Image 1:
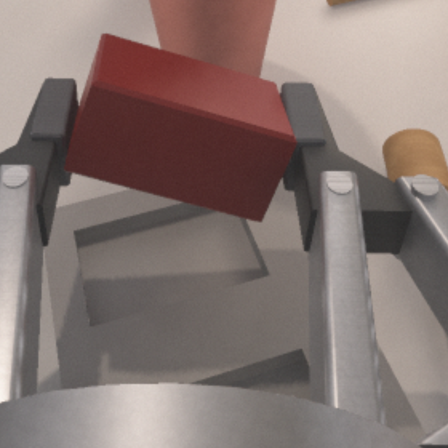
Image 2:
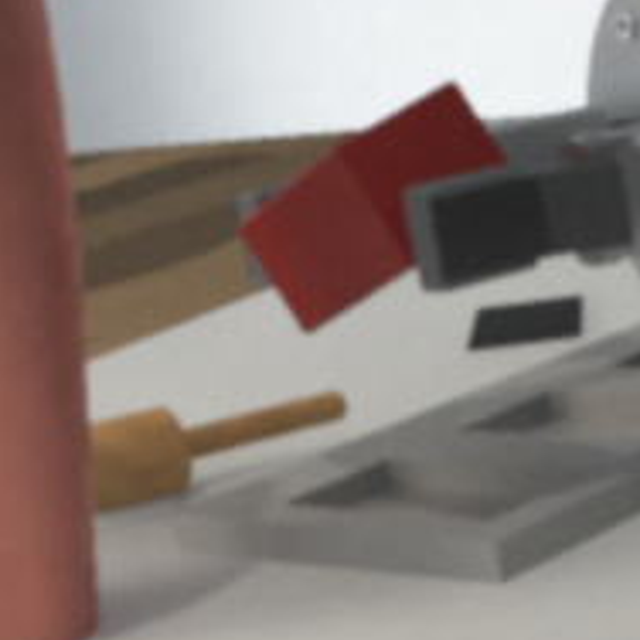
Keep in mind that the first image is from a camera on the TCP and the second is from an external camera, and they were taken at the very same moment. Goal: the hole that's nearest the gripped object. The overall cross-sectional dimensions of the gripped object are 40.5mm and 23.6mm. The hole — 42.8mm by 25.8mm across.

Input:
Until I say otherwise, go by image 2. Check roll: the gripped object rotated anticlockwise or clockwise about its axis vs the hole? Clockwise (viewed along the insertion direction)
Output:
clockwise
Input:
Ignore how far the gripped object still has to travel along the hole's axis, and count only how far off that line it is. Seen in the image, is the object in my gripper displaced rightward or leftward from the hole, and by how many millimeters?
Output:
Rightward, 2 mm
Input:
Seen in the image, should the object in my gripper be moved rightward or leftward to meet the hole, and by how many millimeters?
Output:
Leftward, 2 mm
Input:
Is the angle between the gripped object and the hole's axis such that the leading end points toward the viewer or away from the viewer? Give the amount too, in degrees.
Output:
toward, 10°
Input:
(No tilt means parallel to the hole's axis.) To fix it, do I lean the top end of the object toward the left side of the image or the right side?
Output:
Right side
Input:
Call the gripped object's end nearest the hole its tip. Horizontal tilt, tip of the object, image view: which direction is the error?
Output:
Right
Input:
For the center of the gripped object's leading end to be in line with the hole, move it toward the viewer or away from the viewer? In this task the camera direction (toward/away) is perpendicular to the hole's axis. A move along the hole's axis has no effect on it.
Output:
toward
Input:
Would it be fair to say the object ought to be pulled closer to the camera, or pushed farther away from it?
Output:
pulled
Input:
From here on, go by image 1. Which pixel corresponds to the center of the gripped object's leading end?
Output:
(162, 164)
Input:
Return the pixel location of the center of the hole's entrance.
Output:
(168, 252)
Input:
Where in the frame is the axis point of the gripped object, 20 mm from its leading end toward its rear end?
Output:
(193, 84)
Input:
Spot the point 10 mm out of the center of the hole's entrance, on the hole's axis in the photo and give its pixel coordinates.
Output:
(166, 226)
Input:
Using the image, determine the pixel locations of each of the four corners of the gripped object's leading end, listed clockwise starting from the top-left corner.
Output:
(80, 114), (242, 158), (255, 221), (67, 171)
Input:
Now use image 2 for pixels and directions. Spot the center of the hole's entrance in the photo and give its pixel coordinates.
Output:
(436, 487)
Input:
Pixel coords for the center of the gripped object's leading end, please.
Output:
(413, 267)
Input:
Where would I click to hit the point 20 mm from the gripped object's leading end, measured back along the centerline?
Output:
(343, 156)
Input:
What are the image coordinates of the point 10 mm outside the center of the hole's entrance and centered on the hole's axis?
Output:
(426, 425)
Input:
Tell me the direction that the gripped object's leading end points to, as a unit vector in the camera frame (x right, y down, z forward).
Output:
[0.53, 0.84, 0.06]
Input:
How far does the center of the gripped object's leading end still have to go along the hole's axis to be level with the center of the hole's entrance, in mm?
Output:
34 mm
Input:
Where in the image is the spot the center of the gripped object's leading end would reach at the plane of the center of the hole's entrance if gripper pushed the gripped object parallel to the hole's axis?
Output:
(446, 483)
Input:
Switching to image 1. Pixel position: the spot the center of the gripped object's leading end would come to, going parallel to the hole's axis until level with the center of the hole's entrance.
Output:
(170, 261)
